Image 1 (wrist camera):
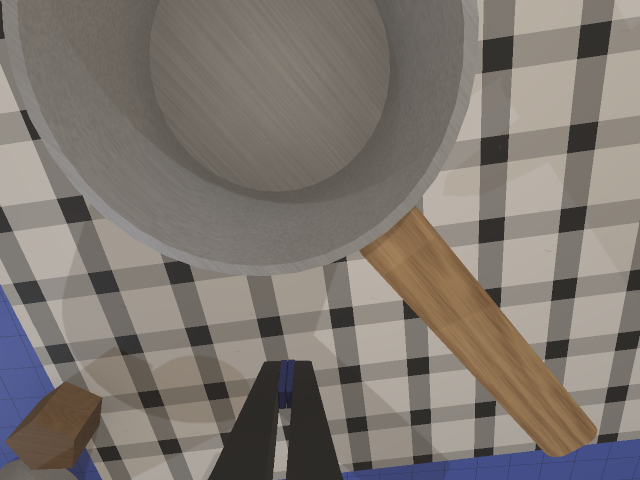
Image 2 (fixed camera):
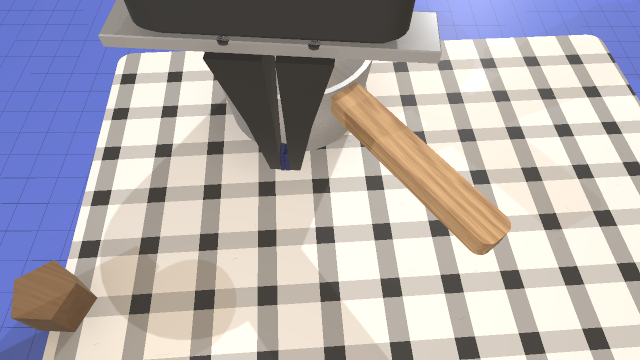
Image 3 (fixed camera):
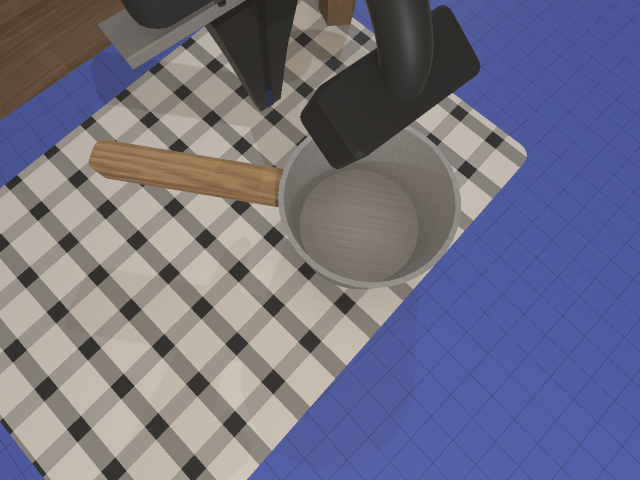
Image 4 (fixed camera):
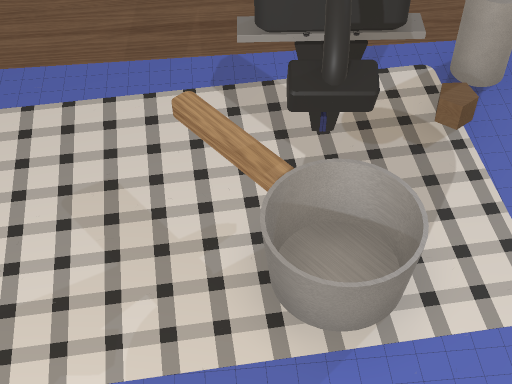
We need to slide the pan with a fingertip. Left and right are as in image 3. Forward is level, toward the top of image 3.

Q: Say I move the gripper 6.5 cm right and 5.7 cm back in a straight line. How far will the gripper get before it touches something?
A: About 3.9 cm
